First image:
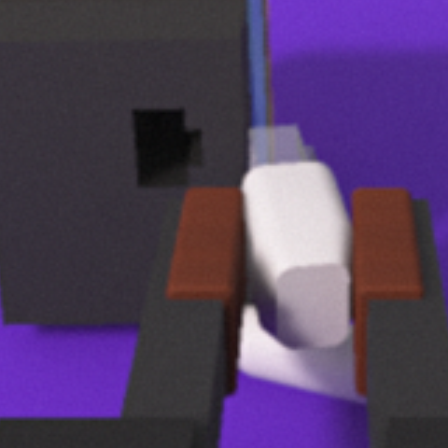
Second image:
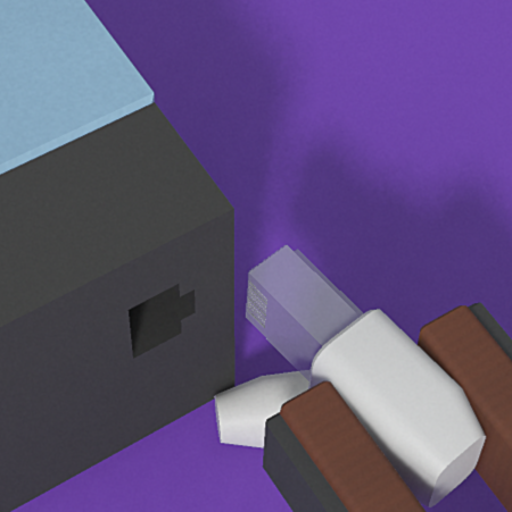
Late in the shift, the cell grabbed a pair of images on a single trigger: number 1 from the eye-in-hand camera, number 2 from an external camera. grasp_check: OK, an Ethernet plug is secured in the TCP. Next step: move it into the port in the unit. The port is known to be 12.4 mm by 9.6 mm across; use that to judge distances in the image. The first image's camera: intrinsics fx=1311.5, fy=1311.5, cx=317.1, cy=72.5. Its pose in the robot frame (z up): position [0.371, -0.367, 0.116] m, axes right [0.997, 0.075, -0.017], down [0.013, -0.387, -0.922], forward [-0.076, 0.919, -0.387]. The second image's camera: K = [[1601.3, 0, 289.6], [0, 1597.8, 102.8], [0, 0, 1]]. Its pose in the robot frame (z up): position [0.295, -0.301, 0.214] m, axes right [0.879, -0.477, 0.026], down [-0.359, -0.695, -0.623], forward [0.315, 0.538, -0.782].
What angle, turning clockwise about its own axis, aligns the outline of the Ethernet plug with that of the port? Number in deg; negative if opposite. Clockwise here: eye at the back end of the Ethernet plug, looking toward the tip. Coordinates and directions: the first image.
-1
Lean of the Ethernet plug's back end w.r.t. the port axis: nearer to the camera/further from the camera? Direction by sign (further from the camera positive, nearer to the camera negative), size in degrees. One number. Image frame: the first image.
0
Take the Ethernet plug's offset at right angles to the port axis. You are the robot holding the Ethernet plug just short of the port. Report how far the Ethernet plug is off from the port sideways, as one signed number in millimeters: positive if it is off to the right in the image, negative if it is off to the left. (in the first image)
+16.1 mm
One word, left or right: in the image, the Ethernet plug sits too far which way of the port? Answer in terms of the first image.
right
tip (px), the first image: [273, 162]
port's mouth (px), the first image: [160, 148]
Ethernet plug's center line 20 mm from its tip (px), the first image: [293, 235]
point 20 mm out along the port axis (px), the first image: [143, 216]
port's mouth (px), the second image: [155, 321]
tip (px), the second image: [264, 280]
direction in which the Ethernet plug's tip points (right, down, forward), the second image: [-0.67, -0.61, 0.42]
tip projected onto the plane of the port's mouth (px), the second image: [260, 274]
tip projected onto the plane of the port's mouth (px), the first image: [273, 159]
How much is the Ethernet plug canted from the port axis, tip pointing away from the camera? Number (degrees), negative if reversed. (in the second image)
-5
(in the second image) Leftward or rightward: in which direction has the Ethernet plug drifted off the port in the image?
Rightward
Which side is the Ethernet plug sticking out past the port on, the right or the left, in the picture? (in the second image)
right
